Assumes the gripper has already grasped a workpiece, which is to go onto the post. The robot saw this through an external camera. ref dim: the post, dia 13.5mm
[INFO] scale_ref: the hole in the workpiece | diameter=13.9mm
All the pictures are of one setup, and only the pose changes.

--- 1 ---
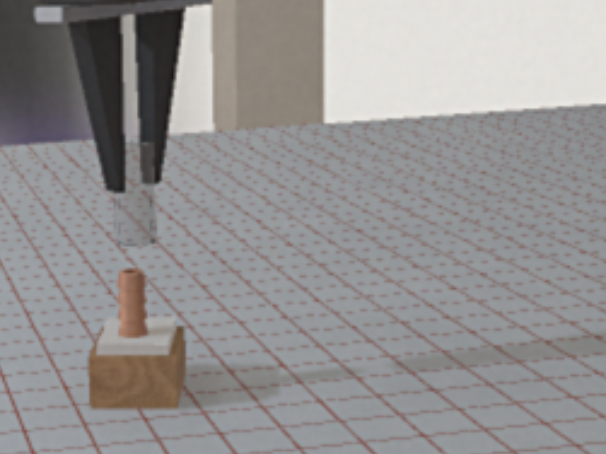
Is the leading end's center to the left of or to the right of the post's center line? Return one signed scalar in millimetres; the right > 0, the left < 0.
3
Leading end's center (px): (136, 242)
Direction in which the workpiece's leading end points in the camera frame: [0.06, 0.98, 0.21]
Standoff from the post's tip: 13 mm

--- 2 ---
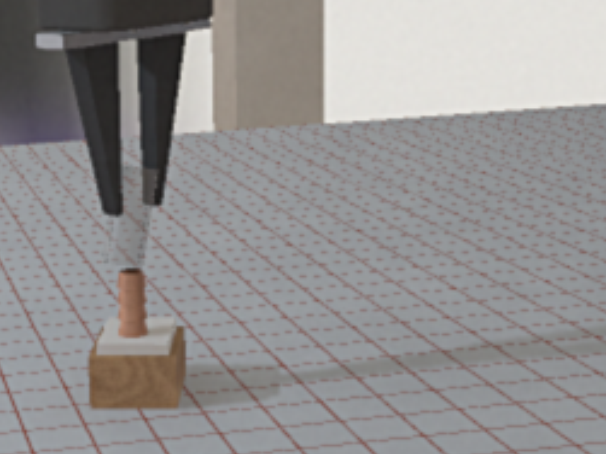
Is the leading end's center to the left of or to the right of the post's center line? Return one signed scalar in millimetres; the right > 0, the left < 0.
-4
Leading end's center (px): (122, 265)
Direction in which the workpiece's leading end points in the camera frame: [-0.15, 0.99, 0.07]
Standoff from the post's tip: 3 mm

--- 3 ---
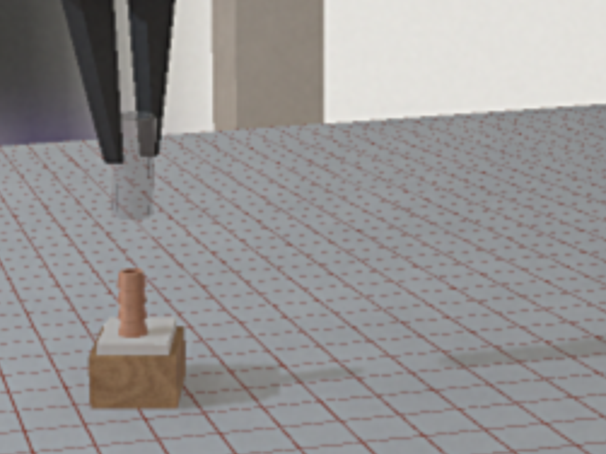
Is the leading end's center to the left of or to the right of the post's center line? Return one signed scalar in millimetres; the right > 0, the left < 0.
1
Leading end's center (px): (132, 214)
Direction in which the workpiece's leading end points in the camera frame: [0.00, 0.93, 0.37]
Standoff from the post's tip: 25 mm

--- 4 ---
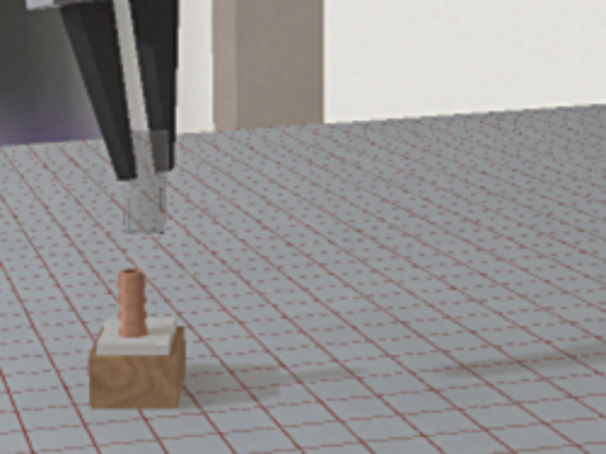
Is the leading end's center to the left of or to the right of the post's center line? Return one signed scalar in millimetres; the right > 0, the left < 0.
6
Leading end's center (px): (144, 232)
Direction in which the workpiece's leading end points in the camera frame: [-0.01, 0.99, 0.17]
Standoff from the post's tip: 20 mm

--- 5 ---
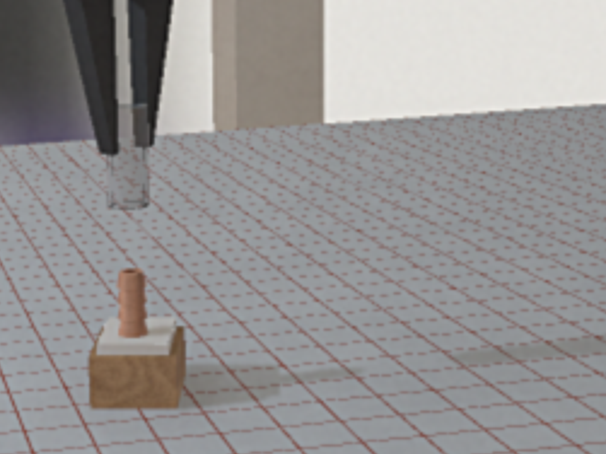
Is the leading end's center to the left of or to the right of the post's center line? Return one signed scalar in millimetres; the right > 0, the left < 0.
0
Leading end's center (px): (128, 205)
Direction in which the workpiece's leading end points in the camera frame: [0.04, 0.96, 0.28]
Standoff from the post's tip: 29 mm
